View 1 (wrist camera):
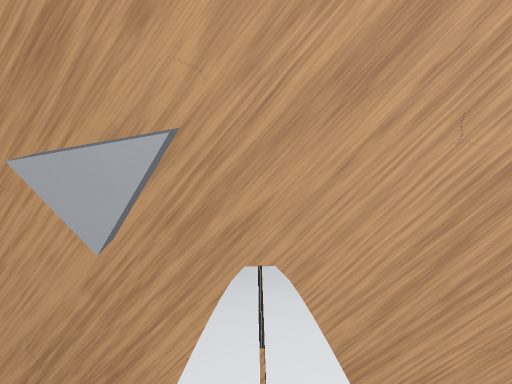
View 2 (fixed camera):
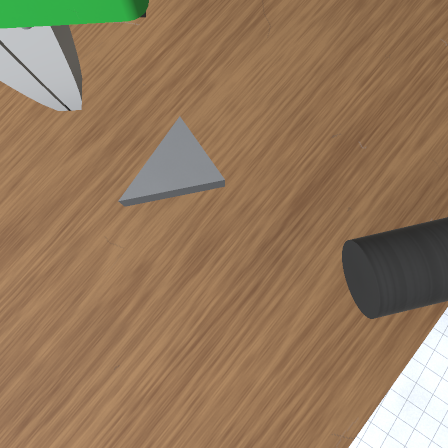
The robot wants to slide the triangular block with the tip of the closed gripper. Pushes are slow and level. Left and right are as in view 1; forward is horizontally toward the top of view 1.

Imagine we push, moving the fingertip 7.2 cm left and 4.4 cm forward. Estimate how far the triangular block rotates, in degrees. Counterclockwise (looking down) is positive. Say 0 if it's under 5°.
-54

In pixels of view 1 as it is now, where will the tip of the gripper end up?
[52, 171]

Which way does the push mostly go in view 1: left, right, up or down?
left

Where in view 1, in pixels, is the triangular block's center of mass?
[99, 181]

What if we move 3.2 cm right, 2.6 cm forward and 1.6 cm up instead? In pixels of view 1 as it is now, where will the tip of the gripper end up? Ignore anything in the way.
[362, 238]

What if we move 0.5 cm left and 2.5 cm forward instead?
[246, 219]

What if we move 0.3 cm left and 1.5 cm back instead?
[253, 307]

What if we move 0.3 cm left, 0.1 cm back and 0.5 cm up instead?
[252, 287]
